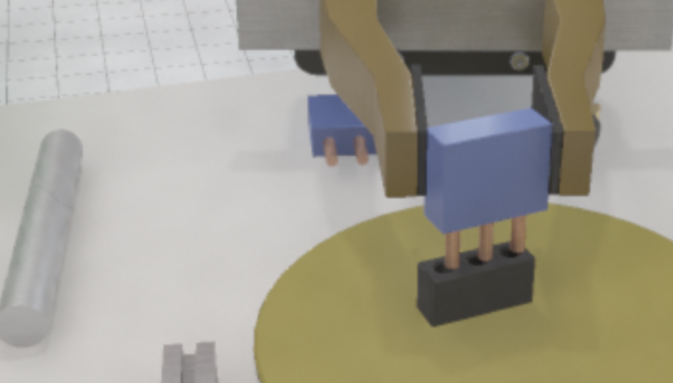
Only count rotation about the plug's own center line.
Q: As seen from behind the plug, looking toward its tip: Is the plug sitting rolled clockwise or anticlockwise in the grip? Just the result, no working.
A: anticlockwise
